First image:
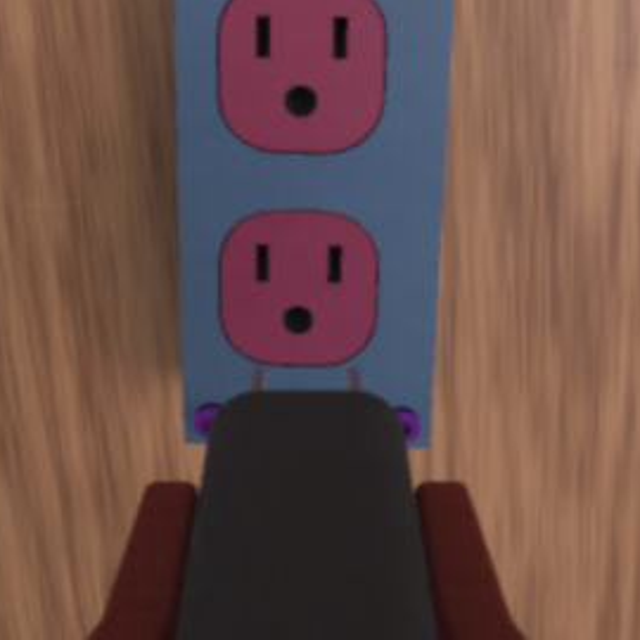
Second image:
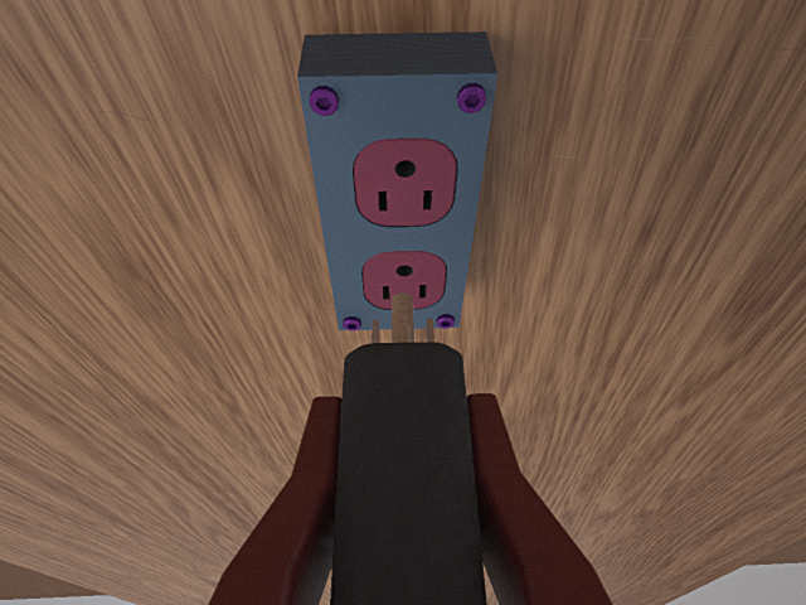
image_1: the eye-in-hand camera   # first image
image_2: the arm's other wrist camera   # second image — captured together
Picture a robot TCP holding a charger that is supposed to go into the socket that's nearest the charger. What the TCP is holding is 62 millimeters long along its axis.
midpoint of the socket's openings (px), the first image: (298, 290)
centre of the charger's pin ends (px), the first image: (306, 420)
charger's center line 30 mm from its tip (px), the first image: (306, 579)
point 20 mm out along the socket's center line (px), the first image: (295, 350)
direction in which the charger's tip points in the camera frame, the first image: [0.00, -0.24, 0.97]
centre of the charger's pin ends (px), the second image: (402, 313)
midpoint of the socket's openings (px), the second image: (405, 186)
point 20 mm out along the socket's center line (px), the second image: (408, 238)
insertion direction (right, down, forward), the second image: [-0.03, -0.79, 0.61]
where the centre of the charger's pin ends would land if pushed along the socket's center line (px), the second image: (397, 193)
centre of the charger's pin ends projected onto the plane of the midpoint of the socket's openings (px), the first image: (310, 278)
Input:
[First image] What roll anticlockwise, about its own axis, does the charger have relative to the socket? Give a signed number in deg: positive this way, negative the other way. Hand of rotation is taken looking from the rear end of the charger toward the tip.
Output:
0.8
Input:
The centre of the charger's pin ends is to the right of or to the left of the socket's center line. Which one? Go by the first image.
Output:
right
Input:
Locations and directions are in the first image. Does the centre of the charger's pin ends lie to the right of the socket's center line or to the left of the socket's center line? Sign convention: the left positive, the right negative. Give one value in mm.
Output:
-2.0
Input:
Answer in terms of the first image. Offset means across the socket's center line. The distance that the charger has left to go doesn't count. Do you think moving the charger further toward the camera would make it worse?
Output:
Yes
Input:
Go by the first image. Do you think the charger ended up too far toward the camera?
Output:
Yes
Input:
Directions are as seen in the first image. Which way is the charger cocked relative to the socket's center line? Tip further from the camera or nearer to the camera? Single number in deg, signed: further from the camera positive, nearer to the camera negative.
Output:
1.5
